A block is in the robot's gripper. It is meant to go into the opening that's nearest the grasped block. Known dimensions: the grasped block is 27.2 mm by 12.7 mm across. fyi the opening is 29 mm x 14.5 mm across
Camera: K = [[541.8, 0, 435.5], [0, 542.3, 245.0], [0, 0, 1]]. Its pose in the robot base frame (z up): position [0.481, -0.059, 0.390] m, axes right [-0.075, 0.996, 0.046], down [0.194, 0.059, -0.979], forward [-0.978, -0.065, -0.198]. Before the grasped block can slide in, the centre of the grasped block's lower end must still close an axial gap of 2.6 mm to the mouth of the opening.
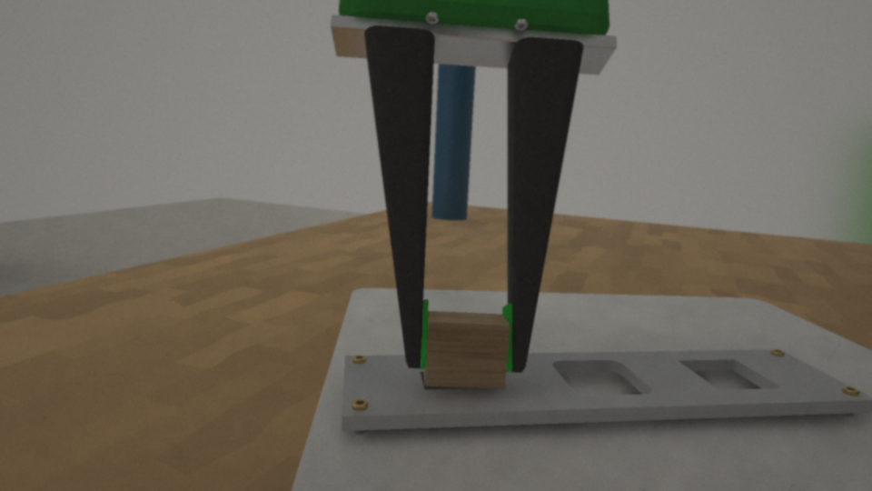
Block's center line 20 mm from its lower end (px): [467, 325]
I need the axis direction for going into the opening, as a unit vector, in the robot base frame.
[0.00, 0.00, -1.00]
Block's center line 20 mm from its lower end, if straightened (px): [466, 325]
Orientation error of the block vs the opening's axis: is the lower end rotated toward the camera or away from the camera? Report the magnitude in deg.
Toward, 1 deg
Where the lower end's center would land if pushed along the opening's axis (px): [462, 387]
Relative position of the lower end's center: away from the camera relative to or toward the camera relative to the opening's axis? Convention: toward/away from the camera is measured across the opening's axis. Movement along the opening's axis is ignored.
Toward
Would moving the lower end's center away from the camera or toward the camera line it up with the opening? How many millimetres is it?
Away, 6 mm
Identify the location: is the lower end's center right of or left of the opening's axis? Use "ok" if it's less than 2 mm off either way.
ok
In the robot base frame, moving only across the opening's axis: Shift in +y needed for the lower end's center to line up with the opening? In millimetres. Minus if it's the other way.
0
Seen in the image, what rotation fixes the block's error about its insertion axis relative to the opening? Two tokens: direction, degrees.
anticlockwise 6
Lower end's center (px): [463, 380]
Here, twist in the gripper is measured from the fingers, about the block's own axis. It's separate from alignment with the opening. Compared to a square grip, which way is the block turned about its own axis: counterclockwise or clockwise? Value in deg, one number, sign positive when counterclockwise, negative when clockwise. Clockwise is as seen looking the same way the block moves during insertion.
0
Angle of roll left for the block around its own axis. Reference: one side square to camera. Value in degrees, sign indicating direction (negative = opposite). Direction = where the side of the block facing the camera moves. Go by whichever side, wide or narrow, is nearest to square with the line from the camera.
-7
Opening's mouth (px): [461, 379]
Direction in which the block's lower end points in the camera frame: [-0.06, 0.98, 0.17]
